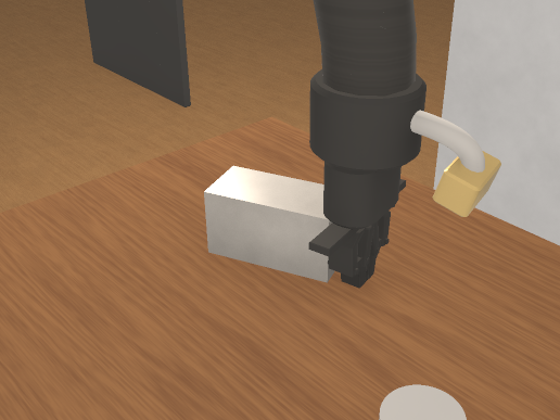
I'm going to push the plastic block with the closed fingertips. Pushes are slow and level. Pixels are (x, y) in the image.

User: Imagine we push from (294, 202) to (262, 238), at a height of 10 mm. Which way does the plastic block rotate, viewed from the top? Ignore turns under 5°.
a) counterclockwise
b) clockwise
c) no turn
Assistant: a
